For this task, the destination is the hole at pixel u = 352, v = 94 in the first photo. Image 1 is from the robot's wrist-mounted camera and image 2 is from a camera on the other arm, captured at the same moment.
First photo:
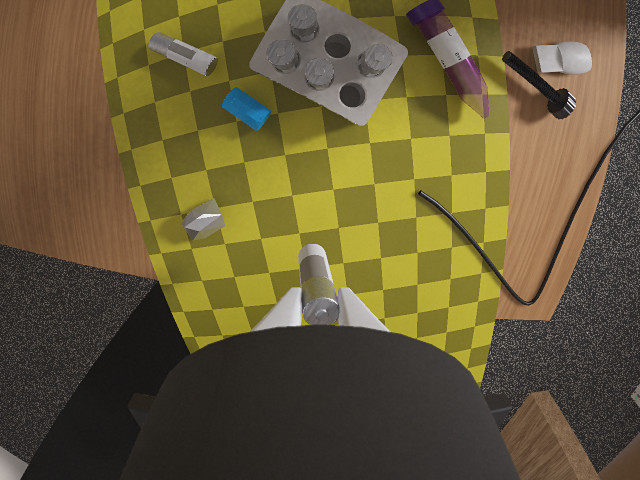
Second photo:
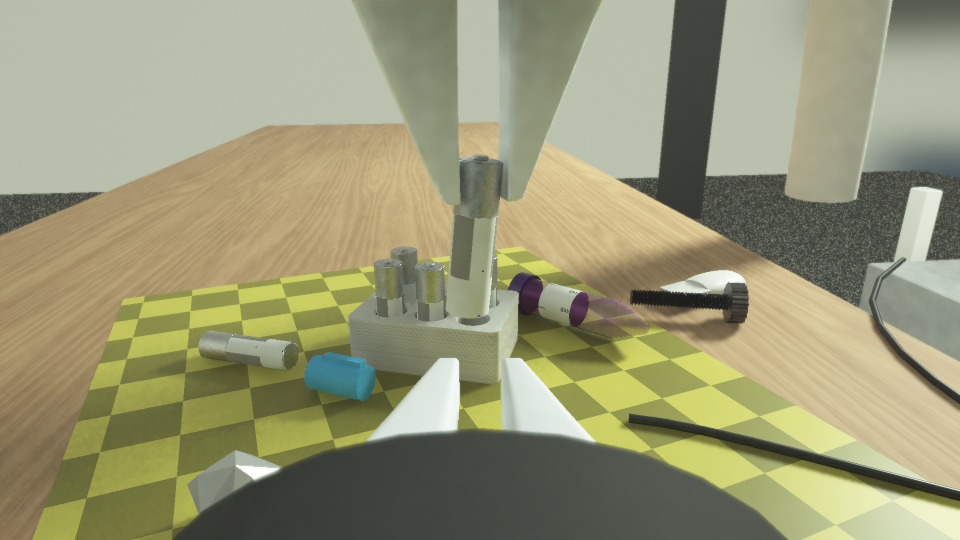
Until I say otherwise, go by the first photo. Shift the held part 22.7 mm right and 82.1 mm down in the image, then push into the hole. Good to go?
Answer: No. That move goes the wrong way. Tilt the held part's tail end 5 degrees left, pivoting on its tip. Shift the held part 22.7 mm right and 82.1 mm up in the image. Then slide it straight in.
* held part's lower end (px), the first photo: (312, 256)
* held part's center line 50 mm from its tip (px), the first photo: (321, 313)
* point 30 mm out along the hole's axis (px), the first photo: (358, 91)
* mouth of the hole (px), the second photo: (473, 318)
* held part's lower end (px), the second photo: (467, 310)
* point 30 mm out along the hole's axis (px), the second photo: (472, 260)
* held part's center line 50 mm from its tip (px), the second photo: (480, 159)
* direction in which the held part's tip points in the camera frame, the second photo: [-0.09, 0.95, 0.31]
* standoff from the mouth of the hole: 40.1 mm
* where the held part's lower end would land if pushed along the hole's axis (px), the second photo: (468, 415)
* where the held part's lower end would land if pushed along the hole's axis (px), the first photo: (313, 228)
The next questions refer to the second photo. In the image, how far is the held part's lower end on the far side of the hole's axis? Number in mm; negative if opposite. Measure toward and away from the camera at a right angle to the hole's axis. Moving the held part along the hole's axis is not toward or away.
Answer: -85.1
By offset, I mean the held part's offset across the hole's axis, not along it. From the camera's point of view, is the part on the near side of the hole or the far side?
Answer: The near side.
